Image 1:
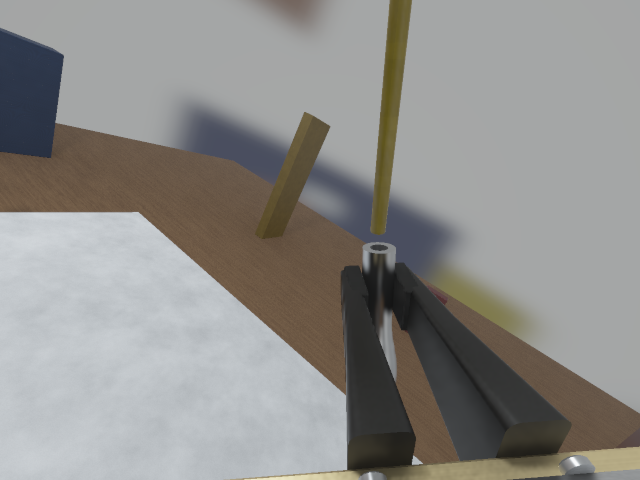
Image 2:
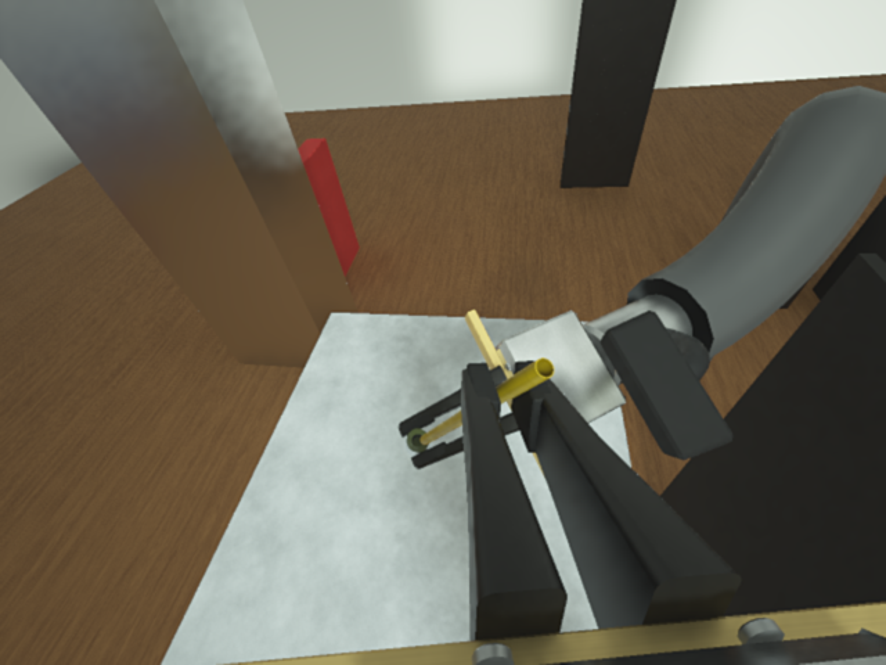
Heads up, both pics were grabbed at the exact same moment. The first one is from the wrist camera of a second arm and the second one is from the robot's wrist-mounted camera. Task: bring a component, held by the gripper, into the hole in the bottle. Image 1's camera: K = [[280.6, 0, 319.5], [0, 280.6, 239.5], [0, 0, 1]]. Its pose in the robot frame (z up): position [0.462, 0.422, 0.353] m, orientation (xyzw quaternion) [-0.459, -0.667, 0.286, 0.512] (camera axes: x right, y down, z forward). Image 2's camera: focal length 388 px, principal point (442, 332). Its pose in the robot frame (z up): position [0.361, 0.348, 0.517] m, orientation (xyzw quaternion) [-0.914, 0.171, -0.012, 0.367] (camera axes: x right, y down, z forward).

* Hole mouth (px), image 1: (379, 247)
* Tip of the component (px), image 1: (377, 230)
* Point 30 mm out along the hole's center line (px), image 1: (382, 165)
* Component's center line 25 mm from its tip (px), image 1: (384, 160)
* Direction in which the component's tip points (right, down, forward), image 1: [0.03, 0.84, 0.54]
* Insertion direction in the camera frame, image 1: [0.03, 0.95, 0.32]
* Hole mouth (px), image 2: (417, 440)
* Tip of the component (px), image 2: (425, 439)
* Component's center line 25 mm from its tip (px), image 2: (437, 432)
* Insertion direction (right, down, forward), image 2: [-0.05, 0.30, 0.95]
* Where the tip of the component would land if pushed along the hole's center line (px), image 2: (425, 440)
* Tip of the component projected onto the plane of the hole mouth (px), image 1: (377, 251)
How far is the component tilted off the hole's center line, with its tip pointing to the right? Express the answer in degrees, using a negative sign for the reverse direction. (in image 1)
-3
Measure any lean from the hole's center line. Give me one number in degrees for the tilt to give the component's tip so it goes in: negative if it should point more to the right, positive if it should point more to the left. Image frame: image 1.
-3°
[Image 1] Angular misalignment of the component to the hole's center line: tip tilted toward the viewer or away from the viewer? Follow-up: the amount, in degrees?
Away, 14°
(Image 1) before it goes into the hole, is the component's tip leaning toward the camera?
no
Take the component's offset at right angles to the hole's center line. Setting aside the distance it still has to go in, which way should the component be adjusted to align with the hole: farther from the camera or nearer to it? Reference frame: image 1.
Farther
